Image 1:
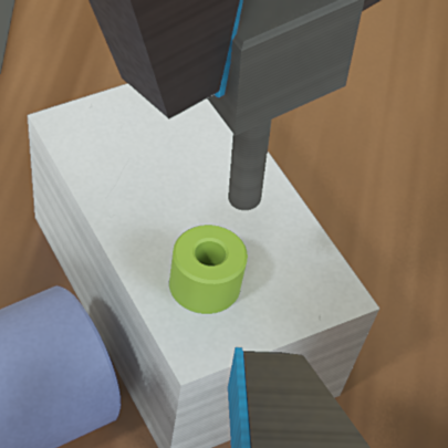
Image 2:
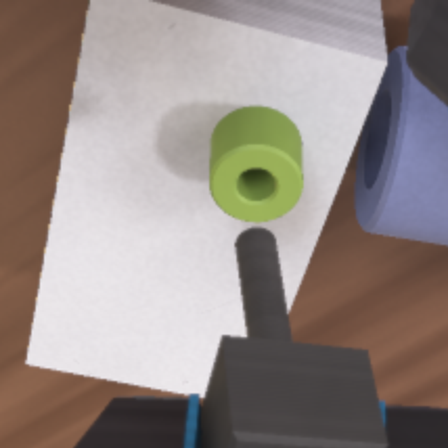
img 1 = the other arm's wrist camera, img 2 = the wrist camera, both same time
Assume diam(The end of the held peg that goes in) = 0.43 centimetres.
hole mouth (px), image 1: (210, 252)
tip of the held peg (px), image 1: (244, 198)
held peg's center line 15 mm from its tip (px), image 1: (253, 113)
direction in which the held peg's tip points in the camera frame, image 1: [0.08, 0.43, 0.90]
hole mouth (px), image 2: (256, 186)
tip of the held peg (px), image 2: (255, 241)
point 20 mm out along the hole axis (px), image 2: (255, 307)
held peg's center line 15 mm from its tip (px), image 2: (270, 344)
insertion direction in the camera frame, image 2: [0.00, -0.78, 0.62]
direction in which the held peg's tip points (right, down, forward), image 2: [-0.10, -0.78, 0.61]
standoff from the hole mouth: 14.4 mm
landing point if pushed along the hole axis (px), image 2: (255, 157)
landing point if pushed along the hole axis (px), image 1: (229, 269)
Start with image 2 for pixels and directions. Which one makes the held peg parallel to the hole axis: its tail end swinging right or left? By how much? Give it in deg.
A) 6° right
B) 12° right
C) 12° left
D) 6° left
D
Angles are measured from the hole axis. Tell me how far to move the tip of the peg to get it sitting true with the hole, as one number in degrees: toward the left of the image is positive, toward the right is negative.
-6°
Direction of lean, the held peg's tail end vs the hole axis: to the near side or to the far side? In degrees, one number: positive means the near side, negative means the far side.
-1
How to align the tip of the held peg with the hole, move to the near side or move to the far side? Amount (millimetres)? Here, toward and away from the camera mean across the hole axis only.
3.9 mm to the far side
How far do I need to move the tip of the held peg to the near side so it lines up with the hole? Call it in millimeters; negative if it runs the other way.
-3.9
